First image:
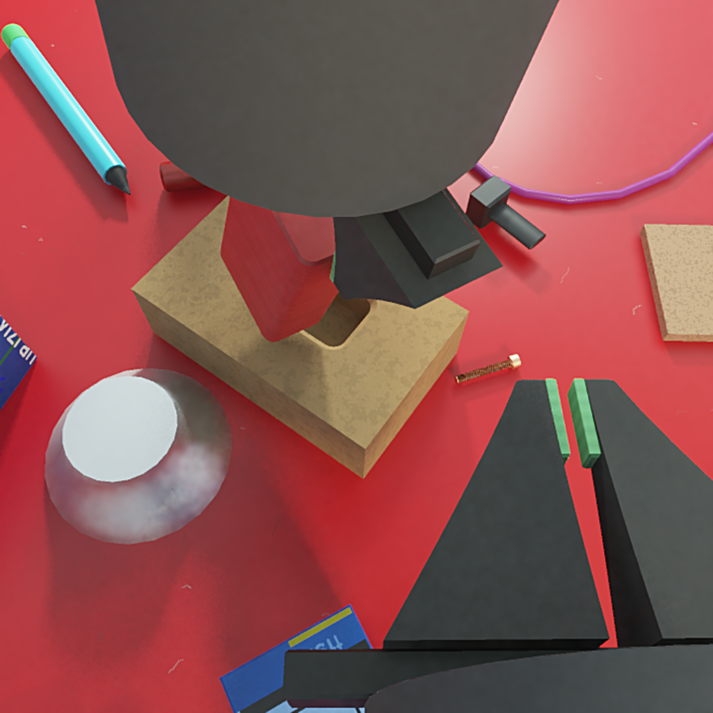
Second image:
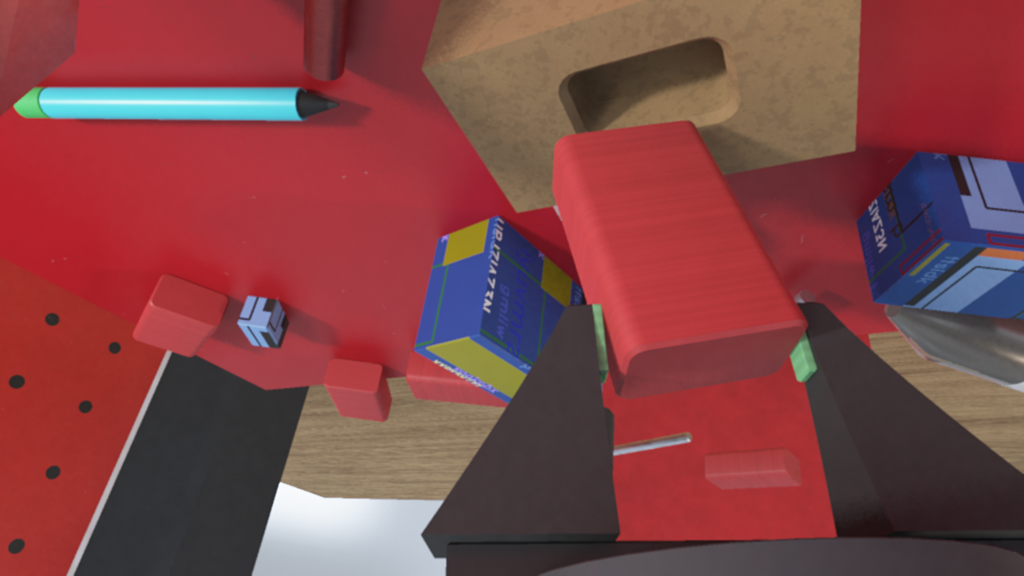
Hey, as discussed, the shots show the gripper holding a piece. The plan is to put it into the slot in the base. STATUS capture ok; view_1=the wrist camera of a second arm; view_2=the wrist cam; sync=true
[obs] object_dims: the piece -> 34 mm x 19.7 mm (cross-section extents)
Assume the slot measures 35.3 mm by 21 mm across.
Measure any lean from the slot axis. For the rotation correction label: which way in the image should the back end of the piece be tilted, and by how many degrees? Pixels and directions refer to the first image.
Left, 12°
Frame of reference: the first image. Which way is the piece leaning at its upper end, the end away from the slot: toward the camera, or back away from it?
Toward the camera
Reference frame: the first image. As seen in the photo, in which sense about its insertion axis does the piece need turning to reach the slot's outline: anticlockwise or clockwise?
anticlockwise
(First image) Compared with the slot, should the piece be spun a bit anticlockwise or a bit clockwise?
anticlockwise
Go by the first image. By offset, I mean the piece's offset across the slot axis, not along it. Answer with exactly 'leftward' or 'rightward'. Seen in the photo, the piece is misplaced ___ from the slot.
leftward
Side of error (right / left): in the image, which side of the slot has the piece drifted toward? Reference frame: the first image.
Left
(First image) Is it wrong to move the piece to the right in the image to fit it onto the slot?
No
